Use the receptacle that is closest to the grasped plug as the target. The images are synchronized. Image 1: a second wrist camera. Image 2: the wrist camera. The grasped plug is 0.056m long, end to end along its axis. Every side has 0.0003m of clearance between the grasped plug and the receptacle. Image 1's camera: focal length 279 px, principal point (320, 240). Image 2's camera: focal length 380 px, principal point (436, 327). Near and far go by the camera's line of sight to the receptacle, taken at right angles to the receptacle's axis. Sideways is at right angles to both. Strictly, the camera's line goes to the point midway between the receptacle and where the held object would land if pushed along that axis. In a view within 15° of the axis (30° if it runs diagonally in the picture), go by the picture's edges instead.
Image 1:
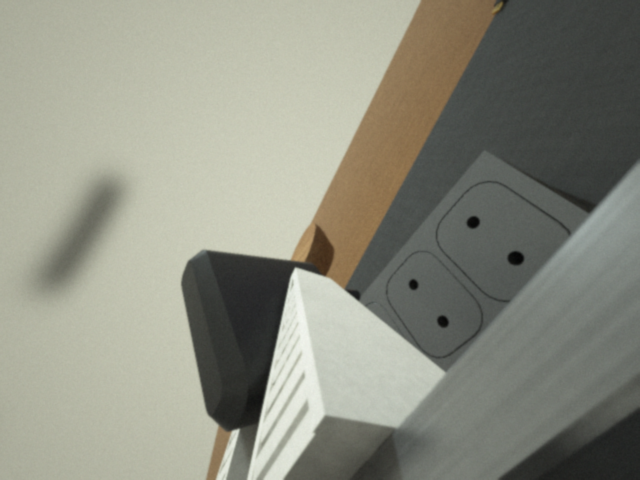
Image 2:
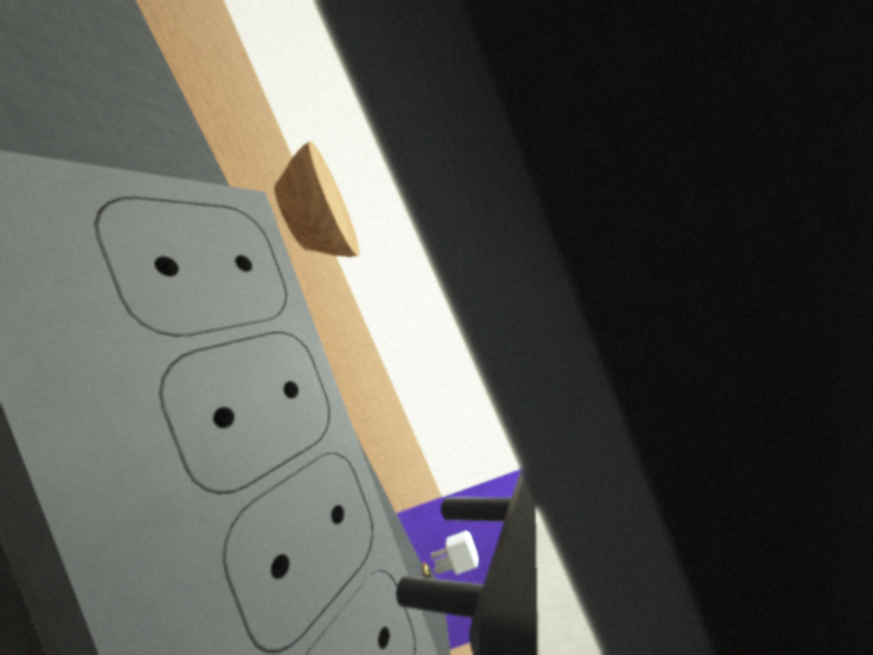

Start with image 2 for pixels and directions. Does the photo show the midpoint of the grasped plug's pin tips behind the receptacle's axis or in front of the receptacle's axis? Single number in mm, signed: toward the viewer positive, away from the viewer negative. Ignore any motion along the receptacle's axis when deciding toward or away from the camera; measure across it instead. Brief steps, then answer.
Image 2: tip at (425, 545), receptacle at (311, 538)
Image 1: tip at (373, 316), receptacle at (427, 302)
Let g be the gap along the axis, d the offset away from image 2's camera, and s the offset downward in image 2
s ≈ 1.9 mm
In image 2 it looks 21.0 mm out along the axis: 0.64 g + 0.77 d - 0.01 s = 21.0
In image 1 it looks 3.0 mm across the axis (down is positive): -1.0 d + 0.02 s = 3.0
Solving: g = 36.4 mm, d = -3.0 mm
Answer: 3.0
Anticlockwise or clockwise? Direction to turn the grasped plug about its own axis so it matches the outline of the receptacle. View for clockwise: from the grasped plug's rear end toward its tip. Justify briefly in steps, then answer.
Across its tip, its midline runs from (395, 602) to (448, 502)
Matched to the receptacle, that would run from (392, 593) to (450, 509)
So it's rolled about 8° anticlockwise
Answer: Clockwise
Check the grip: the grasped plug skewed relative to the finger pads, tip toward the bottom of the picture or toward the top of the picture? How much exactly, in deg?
4 degrees up
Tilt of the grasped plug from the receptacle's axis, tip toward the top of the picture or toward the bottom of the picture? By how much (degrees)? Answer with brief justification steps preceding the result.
Tip at (425, 545)
20 mm back along its center line: (526, 551)
If it were straight, that would be at (523, 543)
The difference has a component of 8.2 px toward the bottom of the picture
At about 7.03 px/mm, that's 8.2 / 7.03 = 1.2 mm
Its rear end leans asin(1.2 / 20) = 3° that way, so its tip points toward the top of the picture
Answer: 3 degrees up
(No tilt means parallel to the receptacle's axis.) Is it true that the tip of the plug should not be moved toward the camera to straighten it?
Yes
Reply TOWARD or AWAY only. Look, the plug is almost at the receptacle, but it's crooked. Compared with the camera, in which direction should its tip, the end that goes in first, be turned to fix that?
AWAY
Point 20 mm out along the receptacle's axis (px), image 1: (397, 304)
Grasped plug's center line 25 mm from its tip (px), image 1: (315, 318)
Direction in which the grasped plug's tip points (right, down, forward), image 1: [0.75, 0.15, 0.64]
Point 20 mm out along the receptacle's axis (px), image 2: (372, 535)
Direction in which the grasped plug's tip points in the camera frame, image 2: [-0.85, 0.22, 0.48]
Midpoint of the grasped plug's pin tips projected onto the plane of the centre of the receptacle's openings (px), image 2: (300, 547)
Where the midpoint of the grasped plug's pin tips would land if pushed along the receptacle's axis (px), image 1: (432, 309)
